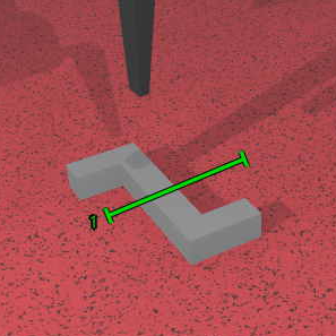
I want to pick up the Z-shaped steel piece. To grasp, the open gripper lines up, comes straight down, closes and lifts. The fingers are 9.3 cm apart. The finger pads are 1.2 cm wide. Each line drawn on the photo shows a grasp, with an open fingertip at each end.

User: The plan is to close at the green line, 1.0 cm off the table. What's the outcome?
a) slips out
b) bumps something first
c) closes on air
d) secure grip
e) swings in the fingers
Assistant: d
